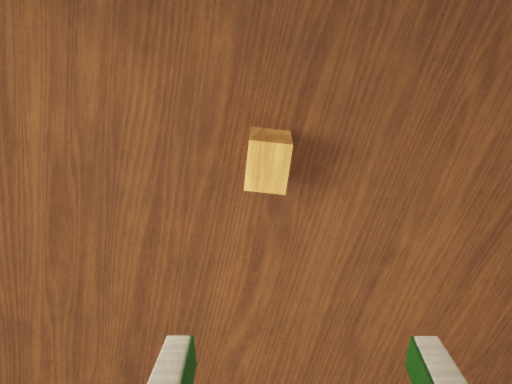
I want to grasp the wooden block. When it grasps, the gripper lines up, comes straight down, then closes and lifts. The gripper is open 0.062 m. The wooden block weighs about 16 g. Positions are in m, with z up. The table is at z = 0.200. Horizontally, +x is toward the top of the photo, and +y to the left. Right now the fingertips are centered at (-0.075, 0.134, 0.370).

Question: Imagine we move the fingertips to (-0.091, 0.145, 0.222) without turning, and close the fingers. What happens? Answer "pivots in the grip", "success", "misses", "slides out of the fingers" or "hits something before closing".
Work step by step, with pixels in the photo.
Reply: Open fingertips: (216, 188) and (310, 187)
Their height above the table: 0.022 m
Way in: clear.
The fingers overlap it by 0.008 m from their tips.
Width at the pads: 0.026 m
Once gripped, the pads press on it about 5° from head-on.
Weight: about 16 g
Center of mass: (267, 160), 0.015 m horizontally from the middle of where it's gripped
The pads can hold that.
Answer: success

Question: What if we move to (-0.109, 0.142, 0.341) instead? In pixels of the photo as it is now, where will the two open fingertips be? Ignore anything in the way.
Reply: (191, 353) and (346, 353)

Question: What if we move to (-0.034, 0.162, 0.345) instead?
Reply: (108, 188) and (309, 187)

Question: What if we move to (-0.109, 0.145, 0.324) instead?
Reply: (190, 322) and (332, 323)

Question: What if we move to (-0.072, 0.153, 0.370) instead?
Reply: (128, 341) and (341, 341)

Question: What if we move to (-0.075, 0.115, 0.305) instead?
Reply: (261, 234) and (401, 234)

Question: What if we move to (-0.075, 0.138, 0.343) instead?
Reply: (195, 291) and (370, 290)
